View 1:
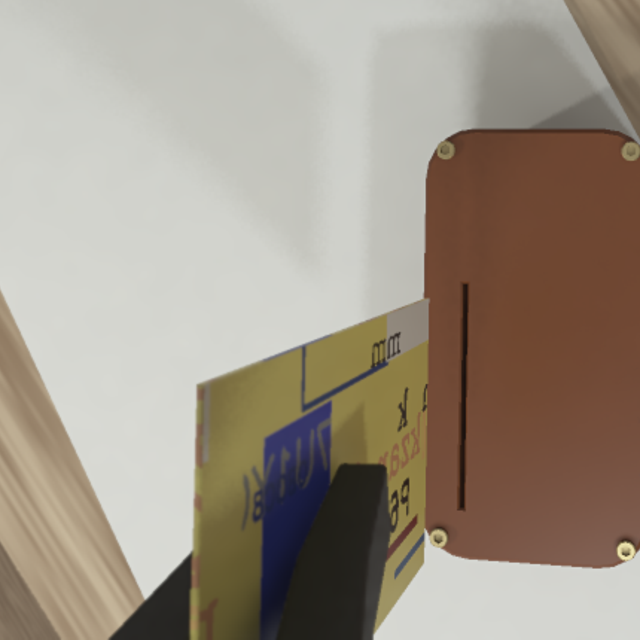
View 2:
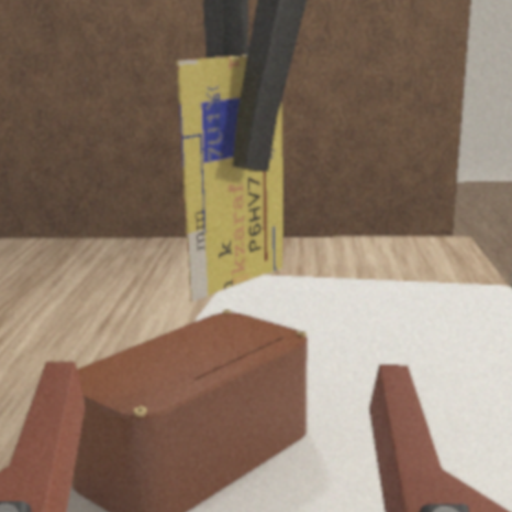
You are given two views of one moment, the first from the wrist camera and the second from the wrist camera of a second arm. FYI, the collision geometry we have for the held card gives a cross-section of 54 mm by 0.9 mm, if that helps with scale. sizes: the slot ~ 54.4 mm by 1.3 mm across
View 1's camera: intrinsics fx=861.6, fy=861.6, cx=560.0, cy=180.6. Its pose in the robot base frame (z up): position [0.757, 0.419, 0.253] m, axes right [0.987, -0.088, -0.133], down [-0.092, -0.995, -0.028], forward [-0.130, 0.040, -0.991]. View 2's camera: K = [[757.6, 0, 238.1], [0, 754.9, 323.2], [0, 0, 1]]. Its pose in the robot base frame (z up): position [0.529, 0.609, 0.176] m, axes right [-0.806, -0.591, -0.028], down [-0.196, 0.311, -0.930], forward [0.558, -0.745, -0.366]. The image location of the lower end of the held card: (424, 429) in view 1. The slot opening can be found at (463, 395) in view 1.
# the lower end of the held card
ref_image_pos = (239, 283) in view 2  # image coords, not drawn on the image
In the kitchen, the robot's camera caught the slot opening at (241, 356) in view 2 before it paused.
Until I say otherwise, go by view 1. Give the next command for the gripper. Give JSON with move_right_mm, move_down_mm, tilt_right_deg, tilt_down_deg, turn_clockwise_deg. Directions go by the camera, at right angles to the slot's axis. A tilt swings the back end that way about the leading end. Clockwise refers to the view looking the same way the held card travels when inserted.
{"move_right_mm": 0.1, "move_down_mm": 0.0, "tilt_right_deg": 0, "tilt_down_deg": 0, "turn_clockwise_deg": 0}
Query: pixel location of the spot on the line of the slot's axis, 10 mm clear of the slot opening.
(452, 405)
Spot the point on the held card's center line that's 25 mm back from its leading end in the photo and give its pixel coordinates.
(384, 466)
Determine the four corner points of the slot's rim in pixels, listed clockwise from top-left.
(462, 287), (467, 287), (463, 504), (458, 504)
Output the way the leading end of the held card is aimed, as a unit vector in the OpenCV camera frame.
[0.13, 0.03, 0.99]
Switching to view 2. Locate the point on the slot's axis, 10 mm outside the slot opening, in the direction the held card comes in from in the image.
(240, 334)
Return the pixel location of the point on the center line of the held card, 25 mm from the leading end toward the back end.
(237, 222)
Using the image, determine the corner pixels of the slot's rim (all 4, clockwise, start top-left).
(195, 377), (280, 337), (282, 338), (197, 378)
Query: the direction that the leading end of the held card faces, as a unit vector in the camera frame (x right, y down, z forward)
[0.03, 0.93, 0.36]
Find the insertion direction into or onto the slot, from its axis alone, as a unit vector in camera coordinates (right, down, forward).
[0.03, 0.93, 0.37]
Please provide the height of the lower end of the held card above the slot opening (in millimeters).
31.9
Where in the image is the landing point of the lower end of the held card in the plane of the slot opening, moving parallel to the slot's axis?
(241, 356)
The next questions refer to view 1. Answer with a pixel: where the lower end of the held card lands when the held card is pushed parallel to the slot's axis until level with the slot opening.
(462, 395)
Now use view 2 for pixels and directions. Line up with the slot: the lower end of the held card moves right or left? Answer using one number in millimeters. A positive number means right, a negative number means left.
-0.1
